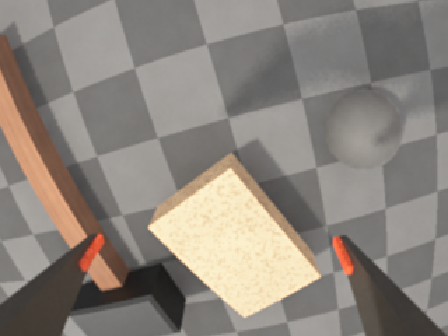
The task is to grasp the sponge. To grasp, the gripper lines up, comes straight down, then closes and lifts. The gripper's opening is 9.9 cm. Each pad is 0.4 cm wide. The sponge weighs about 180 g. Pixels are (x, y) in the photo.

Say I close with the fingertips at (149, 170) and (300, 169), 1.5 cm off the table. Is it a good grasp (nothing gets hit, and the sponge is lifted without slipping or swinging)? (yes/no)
no
